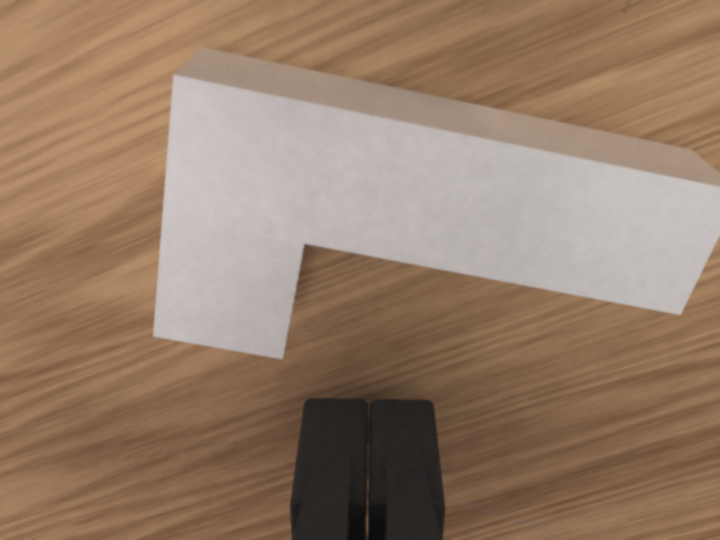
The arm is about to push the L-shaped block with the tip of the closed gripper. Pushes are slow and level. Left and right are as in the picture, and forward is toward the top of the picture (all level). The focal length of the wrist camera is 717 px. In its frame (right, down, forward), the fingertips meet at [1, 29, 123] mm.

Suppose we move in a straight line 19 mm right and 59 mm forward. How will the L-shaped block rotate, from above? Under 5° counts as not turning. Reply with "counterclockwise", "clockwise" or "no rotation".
counterclockwise
